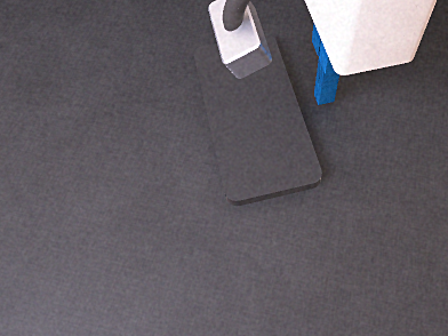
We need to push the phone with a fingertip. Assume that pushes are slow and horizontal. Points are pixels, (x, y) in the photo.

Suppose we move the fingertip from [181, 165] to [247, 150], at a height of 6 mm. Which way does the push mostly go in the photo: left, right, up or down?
right

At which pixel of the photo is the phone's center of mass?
[252, 111]

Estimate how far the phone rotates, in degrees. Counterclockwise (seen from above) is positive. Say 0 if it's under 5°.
17
